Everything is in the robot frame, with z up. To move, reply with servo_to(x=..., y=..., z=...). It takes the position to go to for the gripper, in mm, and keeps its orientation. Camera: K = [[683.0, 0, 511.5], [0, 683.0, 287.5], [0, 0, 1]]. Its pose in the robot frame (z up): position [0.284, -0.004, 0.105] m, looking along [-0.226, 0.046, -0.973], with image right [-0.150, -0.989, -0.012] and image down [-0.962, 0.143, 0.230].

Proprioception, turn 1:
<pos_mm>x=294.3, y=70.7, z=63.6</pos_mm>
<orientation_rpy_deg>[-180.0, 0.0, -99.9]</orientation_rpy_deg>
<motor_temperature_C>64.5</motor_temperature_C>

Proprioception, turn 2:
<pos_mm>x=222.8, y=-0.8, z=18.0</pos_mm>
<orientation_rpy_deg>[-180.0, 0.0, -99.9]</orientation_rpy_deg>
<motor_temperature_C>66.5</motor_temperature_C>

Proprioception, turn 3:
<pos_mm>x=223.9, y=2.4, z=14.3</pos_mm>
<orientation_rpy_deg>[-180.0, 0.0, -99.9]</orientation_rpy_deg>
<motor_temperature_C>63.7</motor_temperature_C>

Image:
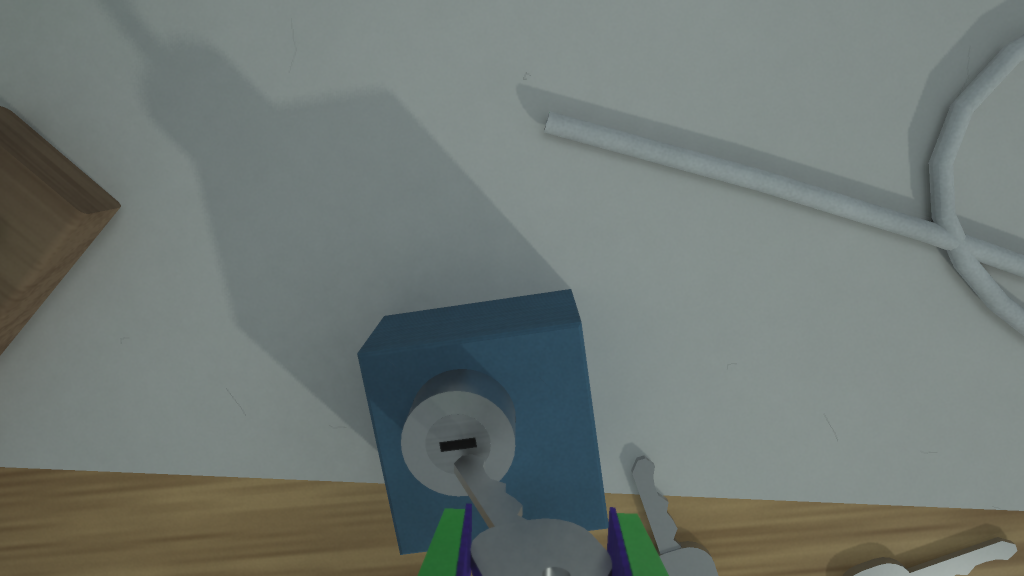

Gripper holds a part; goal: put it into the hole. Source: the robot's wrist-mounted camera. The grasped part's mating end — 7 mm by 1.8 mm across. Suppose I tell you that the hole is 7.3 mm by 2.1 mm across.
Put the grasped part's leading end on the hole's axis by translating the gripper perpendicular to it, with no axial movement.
servo_to(x=226.6, y=3.8, z=14.3)

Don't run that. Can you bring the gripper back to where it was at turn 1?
servo_to(x=294.3, y=70.7, z=63.6)

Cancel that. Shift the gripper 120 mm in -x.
servo_to(x=103.9, y=2.4, z=14.3)
